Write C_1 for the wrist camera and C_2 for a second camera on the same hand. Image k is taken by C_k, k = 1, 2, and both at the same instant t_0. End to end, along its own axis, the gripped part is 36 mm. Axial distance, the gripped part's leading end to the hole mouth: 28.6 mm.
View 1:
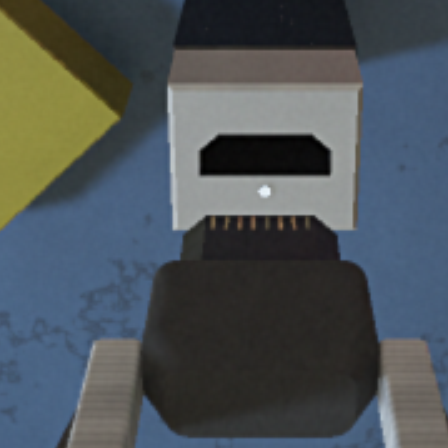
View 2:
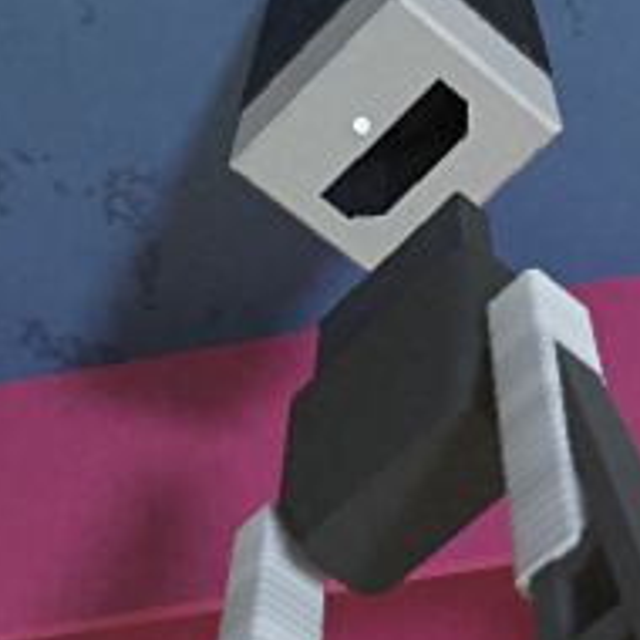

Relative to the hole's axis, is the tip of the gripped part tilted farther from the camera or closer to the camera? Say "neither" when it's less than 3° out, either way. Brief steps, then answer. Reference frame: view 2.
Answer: Tip at (412, 275)
30 mm back along its center line: (415, 459)
If it were straight, that would be at (415, 459)
The difference has a component of 0.0 px farther from the camera
At about 8.97 px/mm, that's 0.0 / 8.97 = 0.0 mm
Its rear end leans asin(0.0 / 30) = 0° that way
Answer: neither
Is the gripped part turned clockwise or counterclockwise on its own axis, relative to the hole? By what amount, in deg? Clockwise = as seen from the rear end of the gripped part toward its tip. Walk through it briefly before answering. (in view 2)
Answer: Across its tip, its midline runs from (386, 255) to (438, 295)
Matched to the hole, that would run from (386, 255) to (438, 295)
So it's rolled about 0°
Answer: 0°
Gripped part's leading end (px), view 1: (260, 237)
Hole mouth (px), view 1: (265, 155)
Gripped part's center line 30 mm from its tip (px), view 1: (260, 370)
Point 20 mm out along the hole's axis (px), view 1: (265, 212)
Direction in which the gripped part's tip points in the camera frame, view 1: [0.00, -0.39, 0.92]
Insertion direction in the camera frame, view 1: [0.00, -0.39, 0.92]
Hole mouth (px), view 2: (401, 157)
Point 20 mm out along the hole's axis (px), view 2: (401, 236)
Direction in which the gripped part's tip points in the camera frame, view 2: [0.00, -0.40, 0.92]
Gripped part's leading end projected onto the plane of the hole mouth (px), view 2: (410, 156)
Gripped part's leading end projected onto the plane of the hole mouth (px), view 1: (260, 151)
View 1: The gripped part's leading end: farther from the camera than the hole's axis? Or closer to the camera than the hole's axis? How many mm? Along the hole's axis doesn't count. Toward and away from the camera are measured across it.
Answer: Closer, 0.8 mm
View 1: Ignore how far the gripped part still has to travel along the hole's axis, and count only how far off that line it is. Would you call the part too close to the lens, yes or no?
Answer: Yes
